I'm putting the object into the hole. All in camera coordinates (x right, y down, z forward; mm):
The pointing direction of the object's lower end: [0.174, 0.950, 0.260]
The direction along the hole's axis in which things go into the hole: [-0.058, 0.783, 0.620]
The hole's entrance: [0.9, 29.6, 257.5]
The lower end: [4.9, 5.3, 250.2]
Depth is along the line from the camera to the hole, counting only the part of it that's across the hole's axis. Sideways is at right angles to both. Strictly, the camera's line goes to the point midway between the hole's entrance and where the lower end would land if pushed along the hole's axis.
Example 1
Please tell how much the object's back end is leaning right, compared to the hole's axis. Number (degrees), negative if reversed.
-15
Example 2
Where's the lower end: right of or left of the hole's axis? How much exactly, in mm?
right, 2 mm
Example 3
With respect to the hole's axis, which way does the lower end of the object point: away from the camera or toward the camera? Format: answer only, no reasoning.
toward
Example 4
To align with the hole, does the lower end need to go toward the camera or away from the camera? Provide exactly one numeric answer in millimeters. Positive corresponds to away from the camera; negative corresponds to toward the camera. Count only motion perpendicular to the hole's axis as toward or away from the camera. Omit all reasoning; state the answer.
-10
